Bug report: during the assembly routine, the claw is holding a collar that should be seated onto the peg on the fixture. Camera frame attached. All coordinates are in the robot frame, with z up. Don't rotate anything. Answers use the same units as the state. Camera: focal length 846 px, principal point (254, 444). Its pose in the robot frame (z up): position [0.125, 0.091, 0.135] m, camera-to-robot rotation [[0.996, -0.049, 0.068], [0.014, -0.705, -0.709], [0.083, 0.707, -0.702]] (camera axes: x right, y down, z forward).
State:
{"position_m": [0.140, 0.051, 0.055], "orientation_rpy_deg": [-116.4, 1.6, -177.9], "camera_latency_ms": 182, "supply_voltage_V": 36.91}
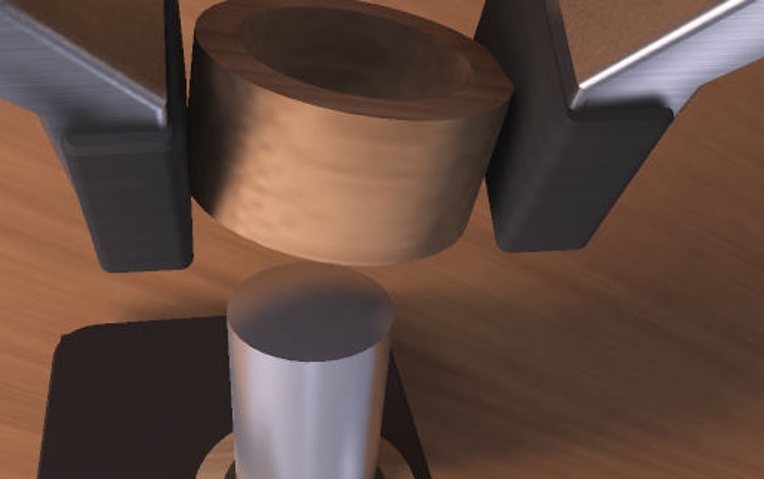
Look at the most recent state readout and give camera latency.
182 ms

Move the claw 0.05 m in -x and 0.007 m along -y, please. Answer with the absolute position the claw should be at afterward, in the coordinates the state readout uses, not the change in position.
[0.090, 0.044, 0.055]

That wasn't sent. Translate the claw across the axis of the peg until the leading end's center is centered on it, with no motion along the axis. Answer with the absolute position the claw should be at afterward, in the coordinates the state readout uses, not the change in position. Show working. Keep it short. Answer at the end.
Now at [0.140, 0.051, 0.055]
Move by [-0.002, 0.000, 0.005]
x: 0.140 - 0.002 = 0.138
y: 0.051 + 0.000 = 0.051
z: 0.055 + 0.005 = 0.060
Final answer: [0.138, 0.051, 0.060]
